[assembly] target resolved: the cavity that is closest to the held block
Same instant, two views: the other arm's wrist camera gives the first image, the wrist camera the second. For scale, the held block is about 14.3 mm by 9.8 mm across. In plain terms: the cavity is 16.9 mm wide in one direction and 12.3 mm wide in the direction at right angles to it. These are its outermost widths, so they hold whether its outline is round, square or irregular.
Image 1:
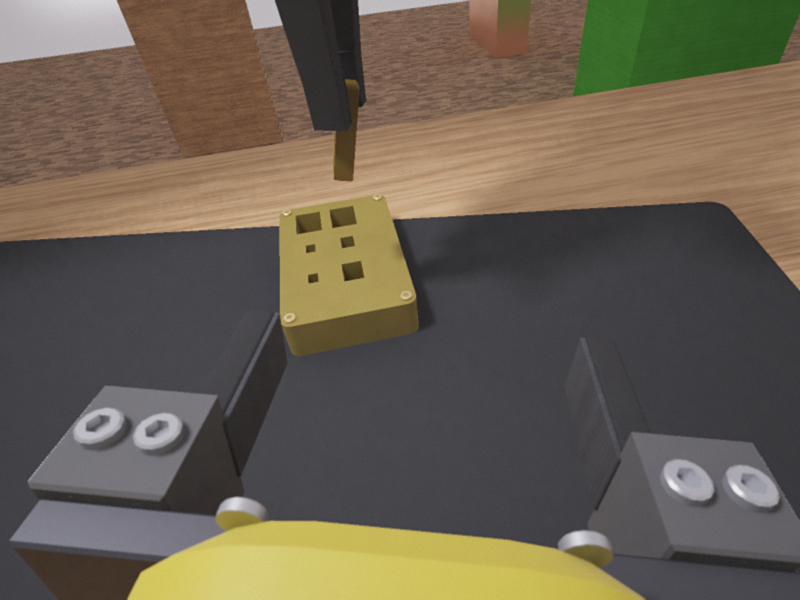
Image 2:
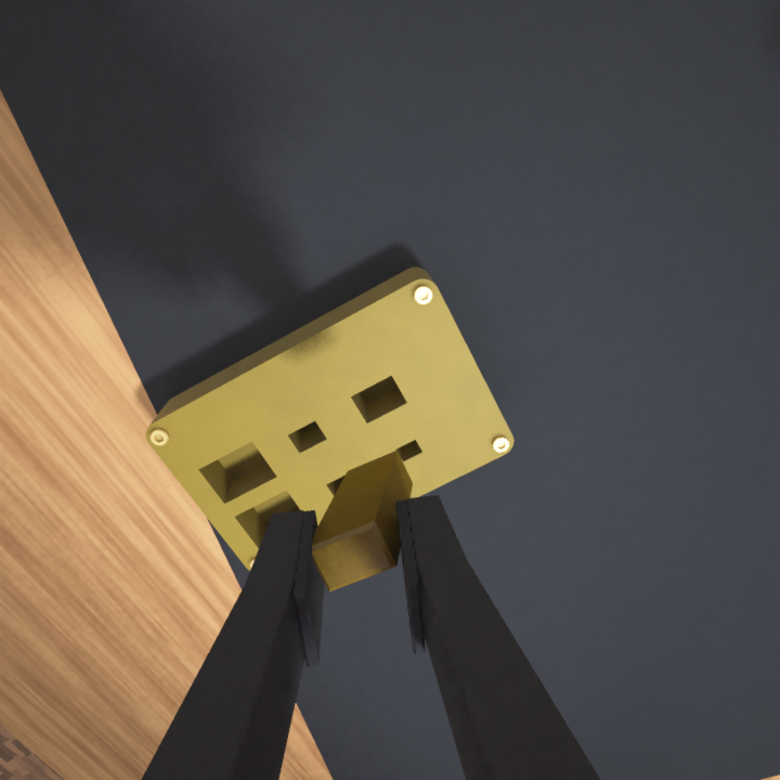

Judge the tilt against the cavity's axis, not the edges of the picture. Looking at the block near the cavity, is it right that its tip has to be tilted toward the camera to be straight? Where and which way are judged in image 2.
Yes

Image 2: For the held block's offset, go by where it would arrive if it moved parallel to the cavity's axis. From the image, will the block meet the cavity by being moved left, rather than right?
No

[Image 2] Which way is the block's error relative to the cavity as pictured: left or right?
Left

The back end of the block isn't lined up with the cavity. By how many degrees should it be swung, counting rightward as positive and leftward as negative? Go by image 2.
+9°

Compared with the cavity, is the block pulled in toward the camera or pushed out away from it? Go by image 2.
Pulled in

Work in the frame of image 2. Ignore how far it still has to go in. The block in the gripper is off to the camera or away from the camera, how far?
To the camera, 4.3 mm.

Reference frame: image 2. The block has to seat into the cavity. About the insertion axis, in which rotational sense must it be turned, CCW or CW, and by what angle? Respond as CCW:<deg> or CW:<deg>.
CCW:3

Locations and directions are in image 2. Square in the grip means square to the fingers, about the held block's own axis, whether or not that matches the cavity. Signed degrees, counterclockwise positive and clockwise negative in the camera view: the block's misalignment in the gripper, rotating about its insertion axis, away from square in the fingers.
19°
